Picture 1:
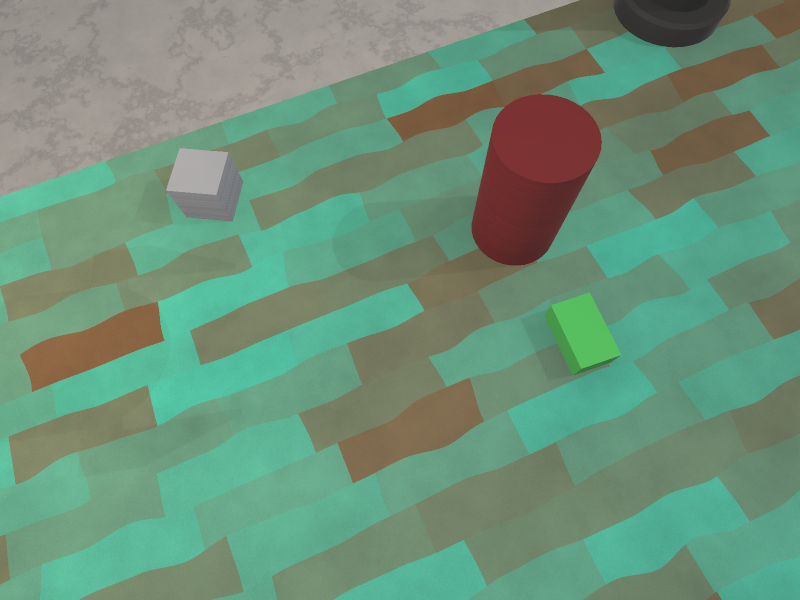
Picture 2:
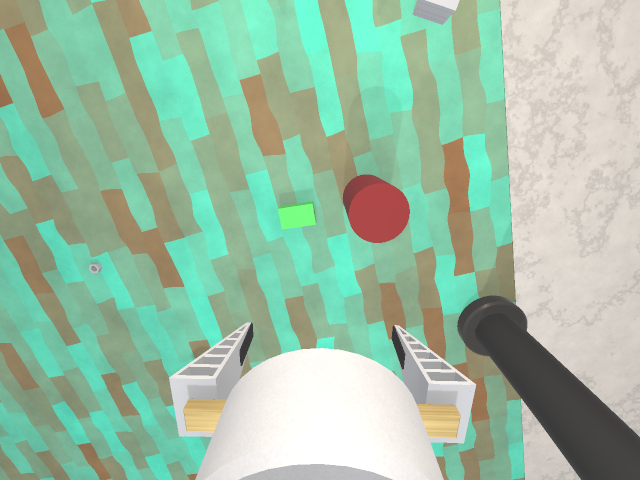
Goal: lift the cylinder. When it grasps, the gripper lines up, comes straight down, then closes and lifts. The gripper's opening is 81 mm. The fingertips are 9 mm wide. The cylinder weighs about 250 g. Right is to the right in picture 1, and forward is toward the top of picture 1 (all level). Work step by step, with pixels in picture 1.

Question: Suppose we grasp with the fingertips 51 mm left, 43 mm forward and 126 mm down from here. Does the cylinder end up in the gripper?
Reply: Open fingertips: [527, 76] and [566, 199]
Their height above the table: 106 mm
Way in: clear.
Between the pads: nothing. They close 6 mm short of it.
Answer: No.
